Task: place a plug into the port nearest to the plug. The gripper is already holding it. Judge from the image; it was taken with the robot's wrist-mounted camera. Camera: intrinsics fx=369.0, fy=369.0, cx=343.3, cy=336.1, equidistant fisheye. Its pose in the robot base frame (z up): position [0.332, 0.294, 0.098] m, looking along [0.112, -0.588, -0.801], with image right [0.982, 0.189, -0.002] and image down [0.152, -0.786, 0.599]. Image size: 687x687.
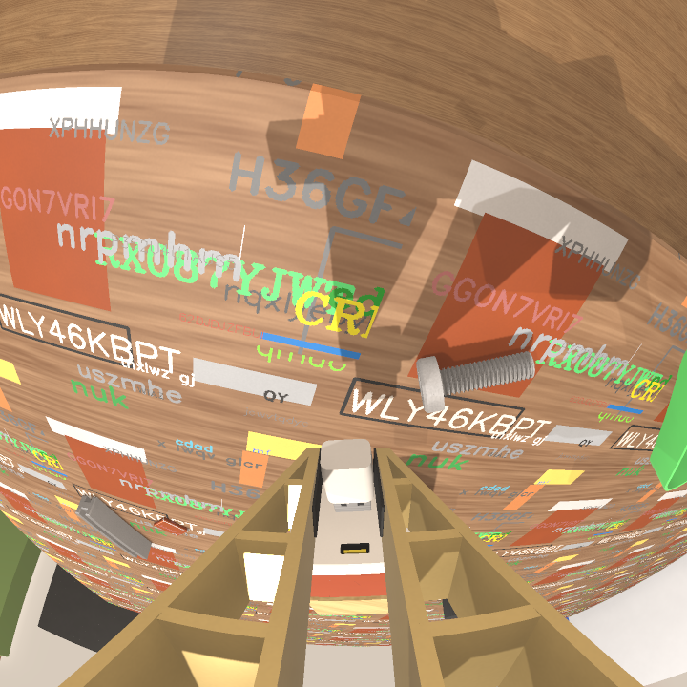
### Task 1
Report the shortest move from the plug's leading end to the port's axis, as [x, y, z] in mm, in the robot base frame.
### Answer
[-2.1, -0.6, 0.1]
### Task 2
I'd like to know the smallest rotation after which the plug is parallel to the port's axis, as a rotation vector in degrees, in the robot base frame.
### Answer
[0, 0, 0]
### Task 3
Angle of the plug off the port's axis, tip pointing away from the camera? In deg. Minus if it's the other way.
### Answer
0
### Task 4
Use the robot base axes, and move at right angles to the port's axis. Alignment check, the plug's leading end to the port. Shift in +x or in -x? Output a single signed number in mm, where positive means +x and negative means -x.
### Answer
-2.1
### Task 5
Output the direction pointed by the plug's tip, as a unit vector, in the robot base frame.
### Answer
[0.27, -0.96, 0.00]
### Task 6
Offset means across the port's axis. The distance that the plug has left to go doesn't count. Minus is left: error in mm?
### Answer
2.2 mm
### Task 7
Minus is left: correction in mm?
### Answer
-2.2 mm
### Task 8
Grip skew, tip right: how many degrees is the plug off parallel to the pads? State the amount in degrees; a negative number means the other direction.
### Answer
4
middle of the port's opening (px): [355, 548]
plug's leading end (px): [353, 506]
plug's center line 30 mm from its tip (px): [346, 457]
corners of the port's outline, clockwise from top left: [340, 543], [369, 542], [369, 553], [340, 554]
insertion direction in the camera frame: [0.09, 0.80, 0.60]
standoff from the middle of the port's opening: 41.9 mm
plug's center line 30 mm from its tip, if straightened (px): [345, 457]
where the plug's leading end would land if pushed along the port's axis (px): [360, 548]
